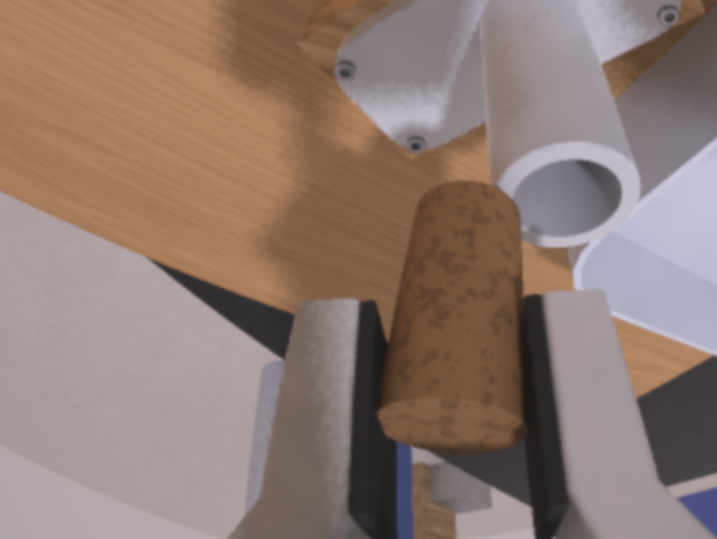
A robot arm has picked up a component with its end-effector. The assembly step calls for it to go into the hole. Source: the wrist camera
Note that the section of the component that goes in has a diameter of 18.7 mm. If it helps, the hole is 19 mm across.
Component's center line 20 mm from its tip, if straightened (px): x=472, y=321
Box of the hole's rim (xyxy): [512, 159, 622, 237]
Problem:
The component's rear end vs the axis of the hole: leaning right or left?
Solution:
Left
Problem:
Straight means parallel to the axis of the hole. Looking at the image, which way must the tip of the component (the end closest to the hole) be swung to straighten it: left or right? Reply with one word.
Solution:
left
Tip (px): x=468, y=217
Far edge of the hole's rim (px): x=568, y=236
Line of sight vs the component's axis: 48.4 deg
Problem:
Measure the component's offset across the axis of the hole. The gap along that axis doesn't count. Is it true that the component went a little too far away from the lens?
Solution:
No
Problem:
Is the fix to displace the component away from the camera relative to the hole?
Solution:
Yes
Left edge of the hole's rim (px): x=512, y=207
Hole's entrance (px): x=567, y=200
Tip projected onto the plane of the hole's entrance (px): x=467, y=204
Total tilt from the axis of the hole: 5.8 deg
